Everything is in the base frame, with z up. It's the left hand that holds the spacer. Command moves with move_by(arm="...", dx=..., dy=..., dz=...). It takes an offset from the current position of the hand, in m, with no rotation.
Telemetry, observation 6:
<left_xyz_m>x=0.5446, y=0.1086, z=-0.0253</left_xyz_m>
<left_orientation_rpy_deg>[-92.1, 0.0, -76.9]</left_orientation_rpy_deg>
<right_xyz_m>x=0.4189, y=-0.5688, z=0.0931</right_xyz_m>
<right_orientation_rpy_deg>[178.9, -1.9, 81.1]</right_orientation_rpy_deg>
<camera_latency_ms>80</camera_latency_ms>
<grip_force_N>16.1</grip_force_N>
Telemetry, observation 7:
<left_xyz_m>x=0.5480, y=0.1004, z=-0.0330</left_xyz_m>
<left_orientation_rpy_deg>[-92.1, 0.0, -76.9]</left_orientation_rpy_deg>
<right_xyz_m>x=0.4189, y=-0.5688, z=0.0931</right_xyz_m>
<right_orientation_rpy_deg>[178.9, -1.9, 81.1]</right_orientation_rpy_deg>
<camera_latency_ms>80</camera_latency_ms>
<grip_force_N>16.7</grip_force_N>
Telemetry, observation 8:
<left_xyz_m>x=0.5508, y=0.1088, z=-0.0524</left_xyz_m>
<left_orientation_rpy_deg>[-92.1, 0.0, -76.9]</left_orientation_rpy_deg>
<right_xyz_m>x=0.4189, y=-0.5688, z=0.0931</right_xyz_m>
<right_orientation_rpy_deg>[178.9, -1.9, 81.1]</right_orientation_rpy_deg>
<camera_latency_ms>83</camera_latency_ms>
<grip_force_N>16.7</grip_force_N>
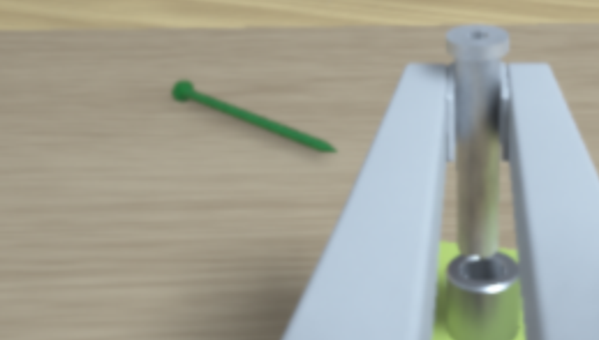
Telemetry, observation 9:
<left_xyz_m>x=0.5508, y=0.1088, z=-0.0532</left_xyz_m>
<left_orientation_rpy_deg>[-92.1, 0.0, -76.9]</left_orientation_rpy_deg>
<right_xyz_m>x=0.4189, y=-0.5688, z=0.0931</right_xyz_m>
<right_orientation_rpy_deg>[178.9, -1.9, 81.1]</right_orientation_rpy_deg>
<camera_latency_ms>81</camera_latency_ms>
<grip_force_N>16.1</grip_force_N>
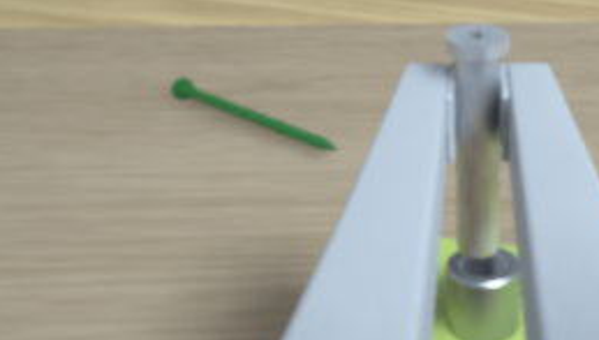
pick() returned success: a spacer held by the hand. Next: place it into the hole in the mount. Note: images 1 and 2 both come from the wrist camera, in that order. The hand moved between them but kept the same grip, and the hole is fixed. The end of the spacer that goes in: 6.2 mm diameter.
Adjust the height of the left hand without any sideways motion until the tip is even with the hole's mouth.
move_by(arm="left", dx=0.0000, dy=0.0000, dz=-0.0052)
